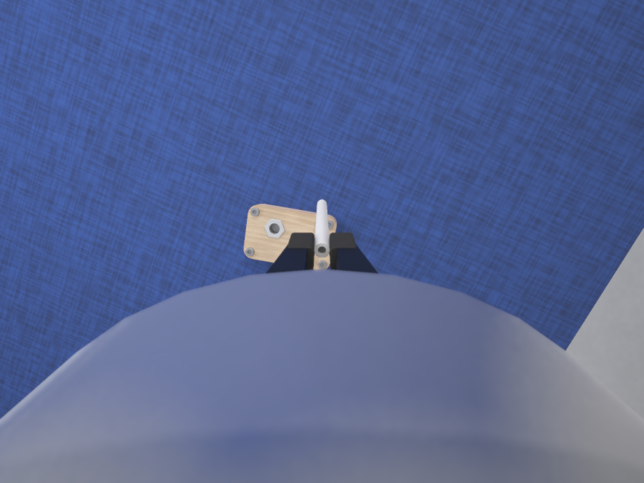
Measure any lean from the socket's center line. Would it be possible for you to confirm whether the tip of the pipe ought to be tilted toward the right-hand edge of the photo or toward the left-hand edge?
It ought to be tilted toward the right-hand edge.
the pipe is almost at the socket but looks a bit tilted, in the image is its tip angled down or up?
its tip is angled up.
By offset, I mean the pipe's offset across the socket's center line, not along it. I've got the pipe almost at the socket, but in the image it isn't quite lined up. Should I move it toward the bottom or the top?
bottom
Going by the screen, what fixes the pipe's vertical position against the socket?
Bring it lower
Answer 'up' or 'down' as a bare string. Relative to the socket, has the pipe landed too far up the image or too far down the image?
up
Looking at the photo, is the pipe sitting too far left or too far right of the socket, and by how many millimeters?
Too far right, 37 mm
